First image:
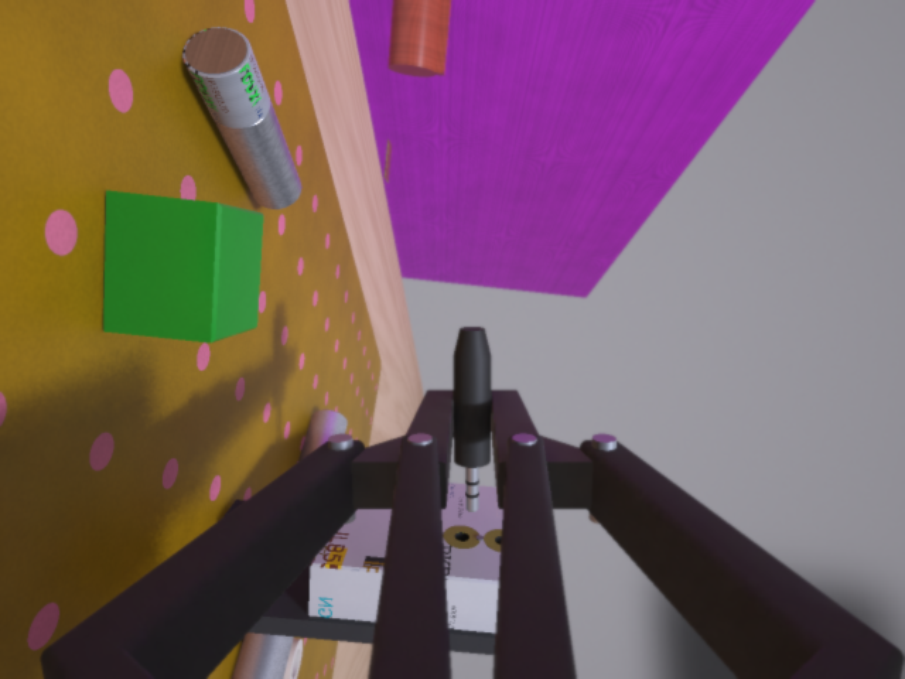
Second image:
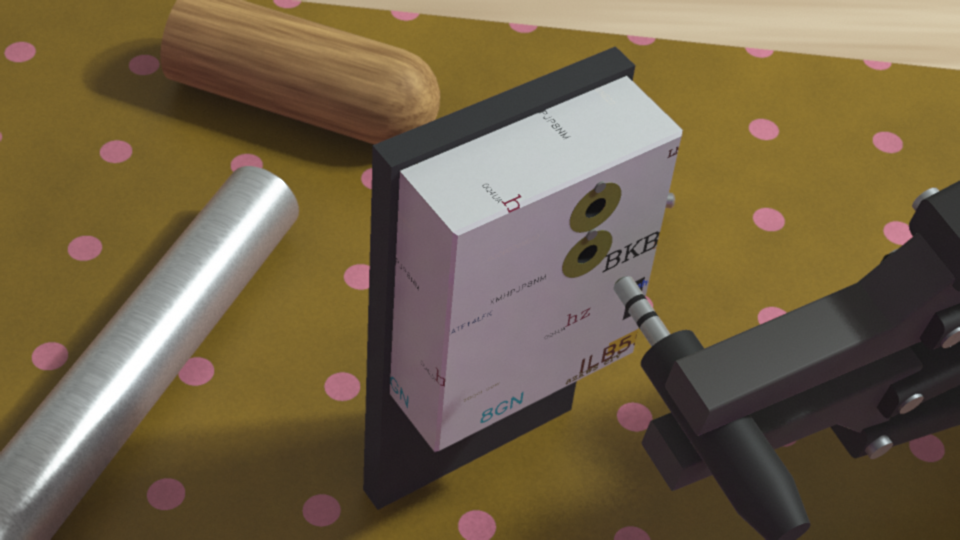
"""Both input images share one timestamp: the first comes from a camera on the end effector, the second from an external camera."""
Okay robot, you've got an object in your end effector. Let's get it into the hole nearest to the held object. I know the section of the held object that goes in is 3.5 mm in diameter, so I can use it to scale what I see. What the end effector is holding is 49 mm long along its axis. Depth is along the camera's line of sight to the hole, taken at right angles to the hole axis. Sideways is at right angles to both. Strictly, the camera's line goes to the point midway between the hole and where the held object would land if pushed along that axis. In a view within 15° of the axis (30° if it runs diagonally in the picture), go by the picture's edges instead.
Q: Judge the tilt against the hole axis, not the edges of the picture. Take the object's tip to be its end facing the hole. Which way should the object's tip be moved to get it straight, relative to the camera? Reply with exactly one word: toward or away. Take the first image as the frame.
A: away
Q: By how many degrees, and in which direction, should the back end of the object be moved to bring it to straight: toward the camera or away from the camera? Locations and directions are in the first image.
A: 5°, toward the camera
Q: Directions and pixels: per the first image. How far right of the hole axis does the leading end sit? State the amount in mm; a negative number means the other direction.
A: 1.8
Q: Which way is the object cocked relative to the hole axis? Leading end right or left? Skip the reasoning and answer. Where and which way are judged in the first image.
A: Right
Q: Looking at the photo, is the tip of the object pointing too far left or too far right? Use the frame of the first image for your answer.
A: It's pointing too far right.
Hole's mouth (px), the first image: [462, 536]
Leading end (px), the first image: [472, 510]
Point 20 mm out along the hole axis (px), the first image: [470, 471]
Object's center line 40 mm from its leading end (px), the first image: [472, 362]
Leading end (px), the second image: [621, 281]
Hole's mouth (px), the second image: [587, 254]
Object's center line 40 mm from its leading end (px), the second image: [759, 486]
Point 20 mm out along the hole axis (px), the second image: [663, 337]
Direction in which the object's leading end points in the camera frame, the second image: [-0.46, -0.75, 0.47]
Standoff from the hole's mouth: 8.6 mm
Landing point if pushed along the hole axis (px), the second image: [589, 246]
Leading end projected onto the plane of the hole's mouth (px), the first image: [468, 537]
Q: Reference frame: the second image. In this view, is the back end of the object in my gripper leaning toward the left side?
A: Yes
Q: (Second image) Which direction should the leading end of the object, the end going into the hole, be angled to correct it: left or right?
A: left
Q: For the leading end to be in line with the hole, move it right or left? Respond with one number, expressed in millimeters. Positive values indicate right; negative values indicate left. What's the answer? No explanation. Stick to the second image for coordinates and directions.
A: -1.0
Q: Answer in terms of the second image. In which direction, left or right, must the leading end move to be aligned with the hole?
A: Left
